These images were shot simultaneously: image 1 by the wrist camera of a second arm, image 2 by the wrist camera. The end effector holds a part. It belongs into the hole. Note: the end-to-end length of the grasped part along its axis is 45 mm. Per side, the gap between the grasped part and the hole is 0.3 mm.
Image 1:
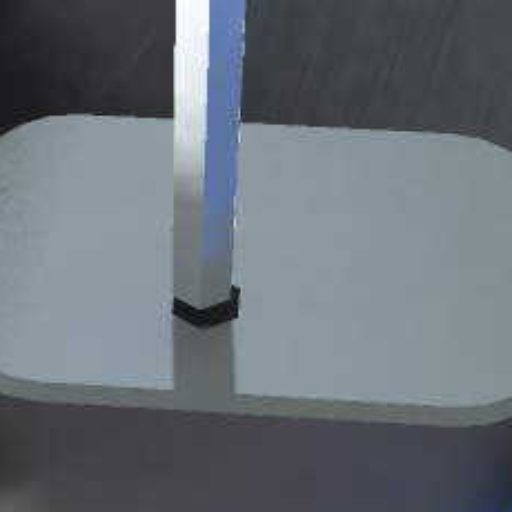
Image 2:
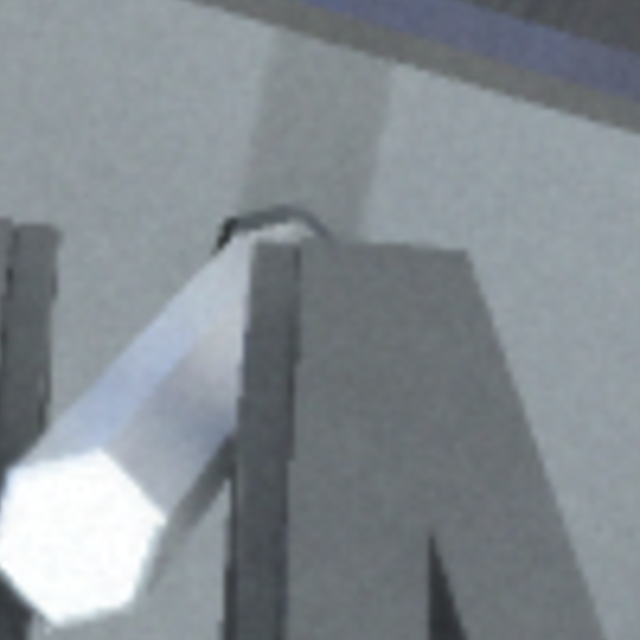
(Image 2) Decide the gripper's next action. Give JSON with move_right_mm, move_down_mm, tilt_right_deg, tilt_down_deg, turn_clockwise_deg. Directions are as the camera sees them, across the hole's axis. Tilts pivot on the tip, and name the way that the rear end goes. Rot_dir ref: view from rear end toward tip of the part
{"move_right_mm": -0.2, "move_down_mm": -0.1, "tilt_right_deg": 0, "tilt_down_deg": 0, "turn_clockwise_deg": 0}
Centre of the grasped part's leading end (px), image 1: [202, 287]
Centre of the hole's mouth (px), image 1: [206, 301]
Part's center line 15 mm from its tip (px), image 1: [208, 92]
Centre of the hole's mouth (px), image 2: [277, 277]
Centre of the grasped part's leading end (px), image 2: [282, 284]
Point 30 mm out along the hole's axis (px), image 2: [153, 427]
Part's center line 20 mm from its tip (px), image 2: [205, 379]
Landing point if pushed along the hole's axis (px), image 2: [286, 279]
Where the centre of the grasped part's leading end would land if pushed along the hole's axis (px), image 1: [201, 301]
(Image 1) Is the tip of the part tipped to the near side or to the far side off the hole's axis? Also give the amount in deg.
0°
